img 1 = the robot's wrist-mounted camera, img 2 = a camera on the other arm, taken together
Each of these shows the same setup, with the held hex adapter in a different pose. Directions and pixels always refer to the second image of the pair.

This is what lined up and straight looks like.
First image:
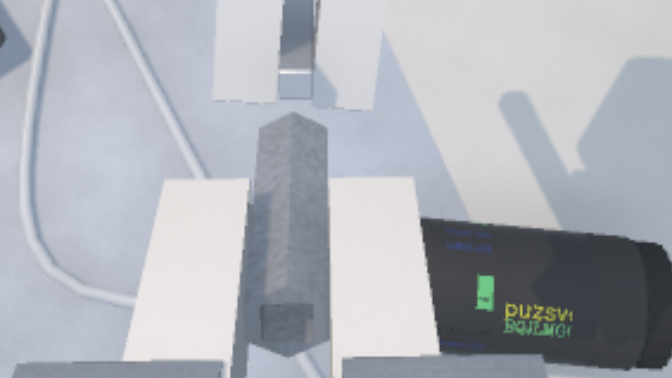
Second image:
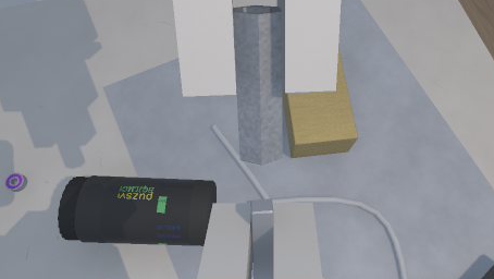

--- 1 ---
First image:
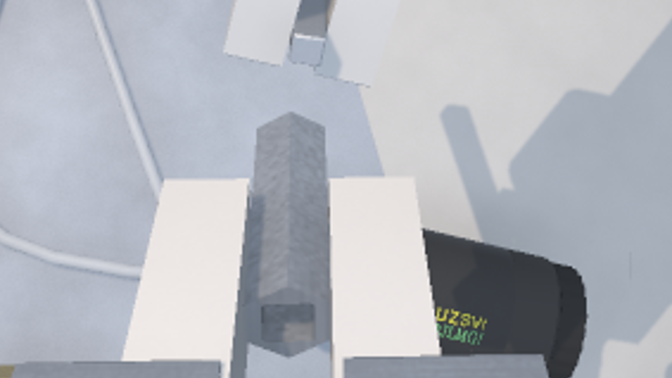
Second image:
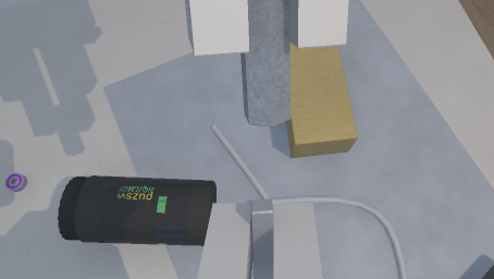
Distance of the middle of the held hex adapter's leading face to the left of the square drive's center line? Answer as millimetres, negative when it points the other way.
-2
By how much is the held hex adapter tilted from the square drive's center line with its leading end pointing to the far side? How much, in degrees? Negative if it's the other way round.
0
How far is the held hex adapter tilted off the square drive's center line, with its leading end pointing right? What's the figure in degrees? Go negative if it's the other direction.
1

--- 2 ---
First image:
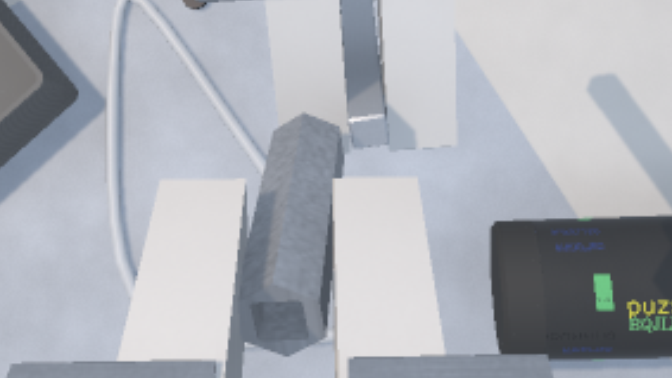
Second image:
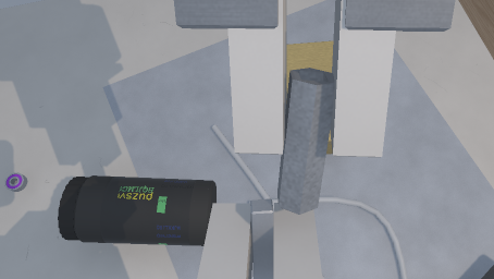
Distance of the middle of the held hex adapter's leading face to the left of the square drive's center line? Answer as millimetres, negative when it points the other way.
-10
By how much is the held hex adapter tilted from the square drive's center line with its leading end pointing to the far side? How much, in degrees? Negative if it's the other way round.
1
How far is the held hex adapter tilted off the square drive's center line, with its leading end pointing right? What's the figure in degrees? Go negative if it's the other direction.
-5
